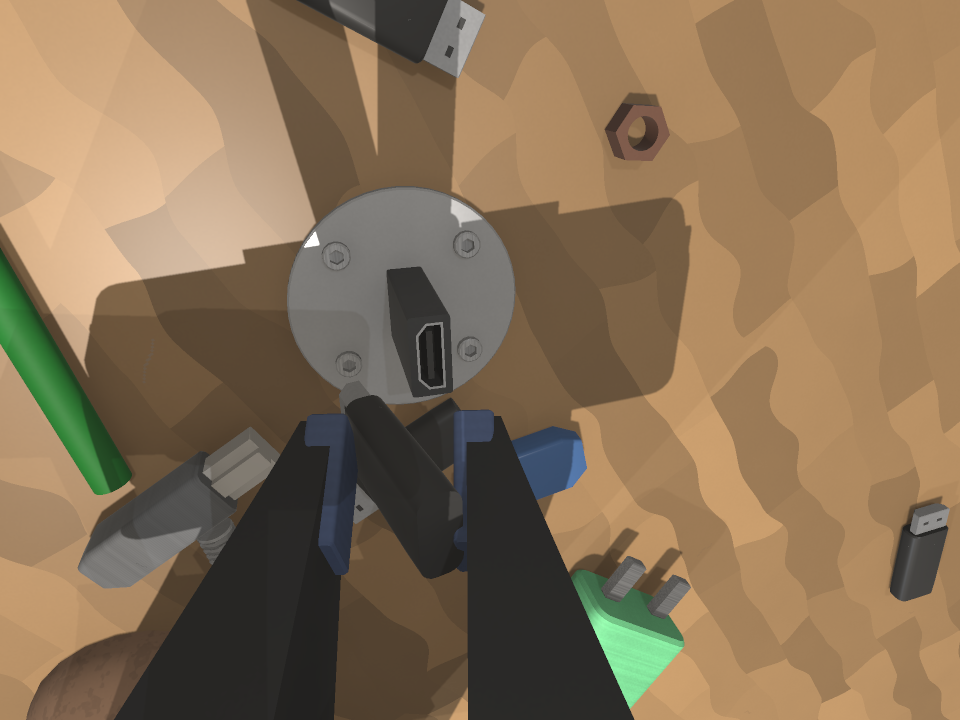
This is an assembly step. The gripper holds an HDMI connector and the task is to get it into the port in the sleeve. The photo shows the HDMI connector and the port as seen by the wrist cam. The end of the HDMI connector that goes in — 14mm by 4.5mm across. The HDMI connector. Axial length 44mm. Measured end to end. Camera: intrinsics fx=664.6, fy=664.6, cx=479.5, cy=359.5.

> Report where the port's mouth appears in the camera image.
[430, 356]
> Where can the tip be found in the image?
[351, 411]
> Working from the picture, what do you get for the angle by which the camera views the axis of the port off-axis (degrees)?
27 degrees
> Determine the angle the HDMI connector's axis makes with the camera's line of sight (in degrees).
34 degrees
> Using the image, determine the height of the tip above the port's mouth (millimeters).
2 mm
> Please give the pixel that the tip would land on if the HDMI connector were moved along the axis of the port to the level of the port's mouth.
[350, 407]
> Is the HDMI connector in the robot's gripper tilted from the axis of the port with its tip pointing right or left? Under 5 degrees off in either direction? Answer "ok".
Left
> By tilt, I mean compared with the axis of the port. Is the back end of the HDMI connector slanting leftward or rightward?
It slants rightward.
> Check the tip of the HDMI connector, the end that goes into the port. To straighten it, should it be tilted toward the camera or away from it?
Away from it
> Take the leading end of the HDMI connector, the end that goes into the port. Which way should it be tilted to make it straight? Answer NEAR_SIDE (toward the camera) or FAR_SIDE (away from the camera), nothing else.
FAR_SIDE
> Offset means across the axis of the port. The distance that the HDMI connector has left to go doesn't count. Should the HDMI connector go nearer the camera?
Yes
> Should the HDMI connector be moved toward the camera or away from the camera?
toward the camera
